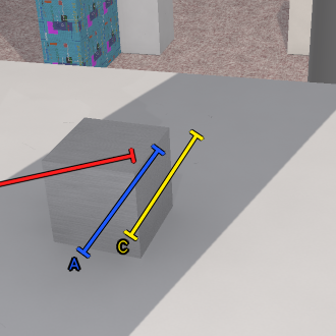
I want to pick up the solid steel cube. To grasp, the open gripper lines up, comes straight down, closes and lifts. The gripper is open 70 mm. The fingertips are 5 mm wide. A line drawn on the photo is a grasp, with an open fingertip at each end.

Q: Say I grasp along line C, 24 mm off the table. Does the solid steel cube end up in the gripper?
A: No
